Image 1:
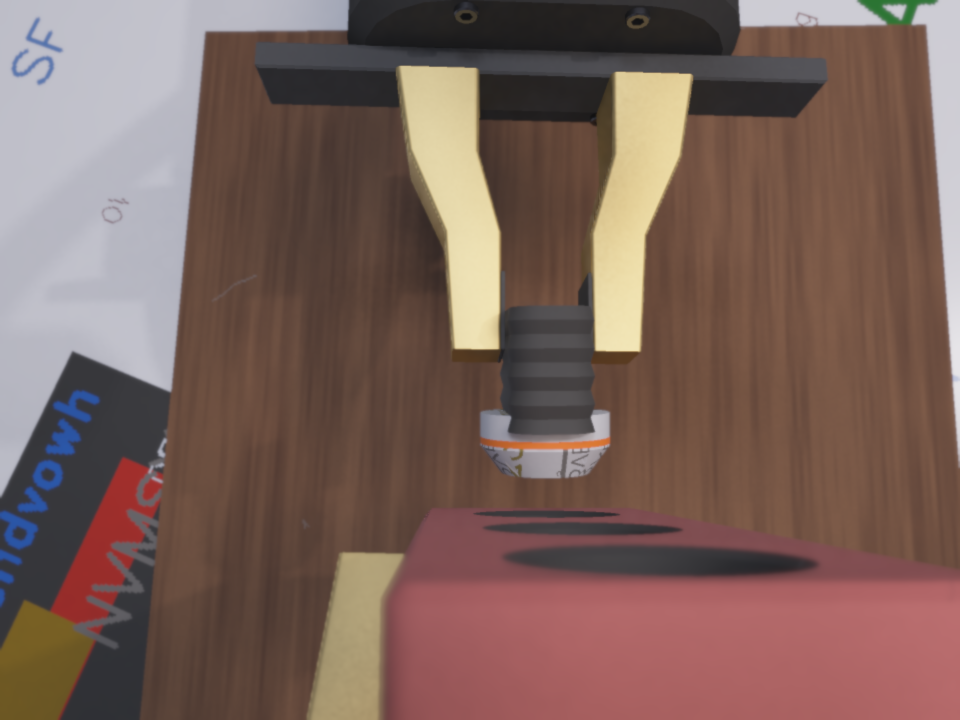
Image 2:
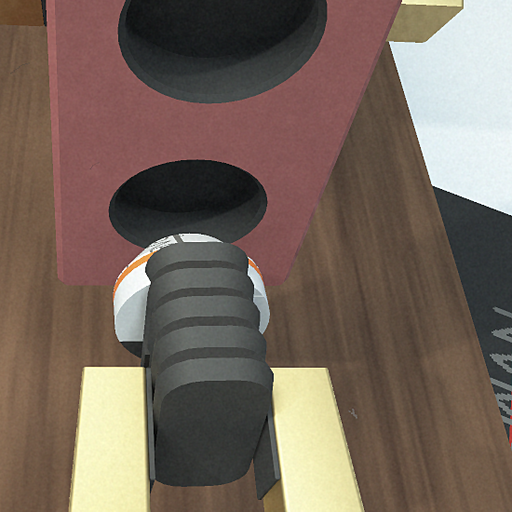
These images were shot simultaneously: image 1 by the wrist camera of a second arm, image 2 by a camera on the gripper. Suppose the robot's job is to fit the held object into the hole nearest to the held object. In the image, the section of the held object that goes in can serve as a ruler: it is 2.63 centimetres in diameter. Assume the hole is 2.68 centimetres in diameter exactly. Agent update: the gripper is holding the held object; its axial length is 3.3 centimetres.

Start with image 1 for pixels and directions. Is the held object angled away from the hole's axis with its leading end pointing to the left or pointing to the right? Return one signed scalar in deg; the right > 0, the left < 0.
0

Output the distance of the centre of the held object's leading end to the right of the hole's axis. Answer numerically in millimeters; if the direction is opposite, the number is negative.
-0.2

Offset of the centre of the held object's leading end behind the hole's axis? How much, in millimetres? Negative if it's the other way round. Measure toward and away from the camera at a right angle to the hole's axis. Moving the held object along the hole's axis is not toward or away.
6.3

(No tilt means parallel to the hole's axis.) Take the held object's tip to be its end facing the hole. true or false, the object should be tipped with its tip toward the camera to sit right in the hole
true

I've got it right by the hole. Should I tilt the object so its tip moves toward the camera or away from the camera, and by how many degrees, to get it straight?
Tip toward the camera, 8°
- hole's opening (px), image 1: [546, 513]
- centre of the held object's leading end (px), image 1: [544, 471]
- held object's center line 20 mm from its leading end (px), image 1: [544, 374]
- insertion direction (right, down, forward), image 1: [0.00, 0.99, -0.14]
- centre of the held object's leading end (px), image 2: [184, 267]
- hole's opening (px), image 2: [187, 210]
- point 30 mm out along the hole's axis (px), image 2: [202, 364]
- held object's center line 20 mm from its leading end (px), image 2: [197, 362]
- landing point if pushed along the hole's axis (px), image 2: [181, 230]
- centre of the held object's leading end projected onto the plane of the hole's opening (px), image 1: [545, 512]

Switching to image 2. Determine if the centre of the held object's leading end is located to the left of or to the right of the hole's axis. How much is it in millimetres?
left, 1.5 mm

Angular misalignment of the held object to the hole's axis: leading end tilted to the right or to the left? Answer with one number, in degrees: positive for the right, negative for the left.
-2

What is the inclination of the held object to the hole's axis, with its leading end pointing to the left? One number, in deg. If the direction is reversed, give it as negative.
2
